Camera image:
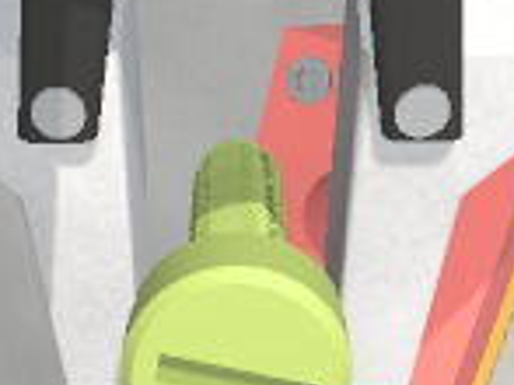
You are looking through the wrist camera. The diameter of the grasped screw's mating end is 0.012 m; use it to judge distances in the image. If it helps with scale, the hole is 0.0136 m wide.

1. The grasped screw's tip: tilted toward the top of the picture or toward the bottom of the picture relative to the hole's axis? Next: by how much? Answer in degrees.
up, 18 degrees
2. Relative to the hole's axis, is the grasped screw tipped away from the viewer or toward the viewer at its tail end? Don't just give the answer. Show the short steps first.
Tip at (238, 182)
50 mm back along its center line: (236, 344)
If it were straight, that would be at (78, 241)
The difference has a component of 89.3 px toward the viewer
At about 8.94 px/mm, that's 89.3 / 8.94 = 10.0 mm
Its tail end leans asin(10.0 / 50) = 12° that way, so its tip points away from the viewer
Final answer: toward
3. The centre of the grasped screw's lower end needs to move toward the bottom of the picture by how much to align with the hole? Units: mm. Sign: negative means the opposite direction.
10.3
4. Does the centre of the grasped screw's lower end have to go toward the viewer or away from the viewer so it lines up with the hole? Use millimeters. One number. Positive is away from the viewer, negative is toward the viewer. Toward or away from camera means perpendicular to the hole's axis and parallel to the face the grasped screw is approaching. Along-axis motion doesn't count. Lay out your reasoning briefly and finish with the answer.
Tip at (238, 182), hole at (349, 217)
Gap along the axis ≈ 12.3 mm
Pushed straight in, it lands at (266, 172)
Its miss has a component of 61.6 px away from the viewer
Scale that way ≈ 6.9 px/mm
Offset = 61.6 / 6.9 = 8.9 mm
Final answer: -8.9
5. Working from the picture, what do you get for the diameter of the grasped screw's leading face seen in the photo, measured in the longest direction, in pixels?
86 px
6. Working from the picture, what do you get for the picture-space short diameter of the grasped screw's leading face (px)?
85 px
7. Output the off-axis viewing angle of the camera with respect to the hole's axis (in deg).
16 degrees
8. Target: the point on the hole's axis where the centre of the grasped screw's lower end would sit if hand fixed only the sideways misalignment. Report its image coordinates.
(326, 230)
